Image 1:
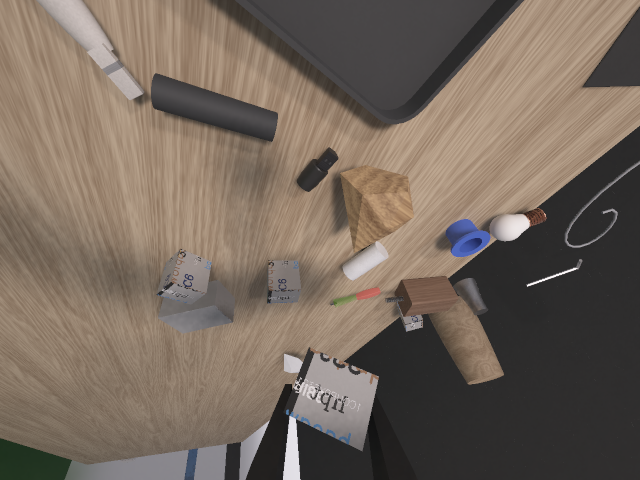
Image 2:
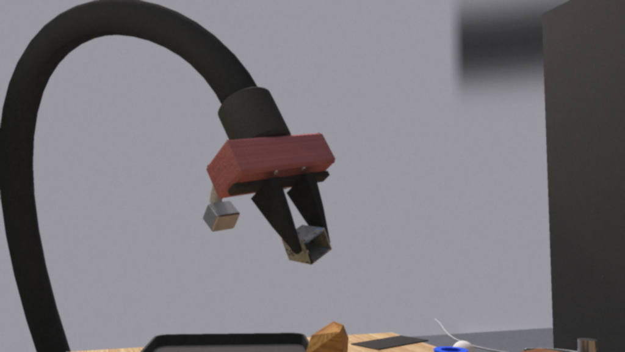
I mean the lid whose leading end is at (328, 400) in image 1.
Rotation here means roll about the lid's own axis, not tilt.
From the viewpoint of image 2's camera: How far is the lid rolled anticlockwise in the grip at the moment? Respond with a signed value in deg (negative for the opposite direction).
20
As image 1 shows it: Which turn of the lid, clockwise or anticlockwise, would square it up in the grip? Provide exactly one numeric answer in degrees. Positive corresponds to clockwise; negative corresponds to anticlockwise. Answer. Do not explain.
-20
